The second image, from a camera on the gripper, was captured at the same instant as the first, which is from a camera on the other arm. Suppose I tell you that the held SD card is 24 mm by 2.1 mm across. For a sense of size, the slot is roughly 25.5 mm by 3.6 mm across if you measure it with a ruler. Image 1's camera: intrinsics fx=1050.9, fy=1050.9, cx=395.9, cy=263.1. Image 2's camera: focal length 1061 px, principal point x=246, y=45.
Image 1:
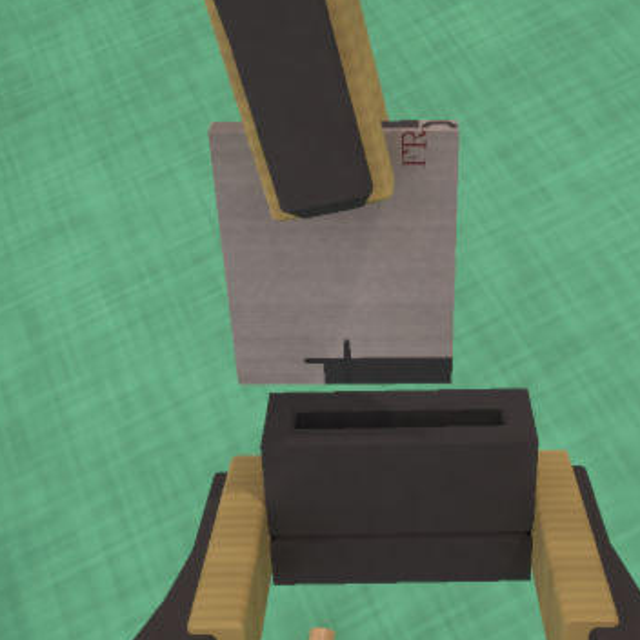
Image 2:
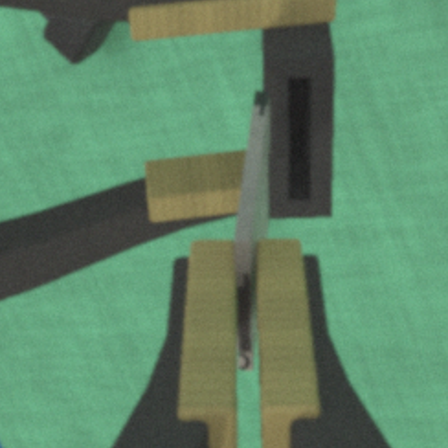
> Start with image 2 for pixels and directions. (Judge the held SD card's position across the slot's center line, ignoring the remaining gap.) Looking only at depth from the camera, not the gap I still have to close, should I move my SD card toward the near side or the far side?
Toward the far side.

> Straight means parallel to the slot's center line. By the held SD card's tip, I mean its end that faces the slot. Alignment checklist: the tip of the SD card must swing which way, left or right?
left

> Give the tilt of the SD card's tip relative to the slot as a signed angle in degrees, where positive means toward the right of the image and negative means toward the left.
+6°

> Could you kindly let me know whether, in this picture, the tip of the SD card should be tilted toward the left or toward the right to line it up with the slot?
The tip should be tilted toward the left.

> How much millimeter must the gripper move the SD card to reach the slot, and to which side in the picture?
6.0 mm to the right

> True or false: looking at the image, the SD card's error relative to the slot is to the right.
False
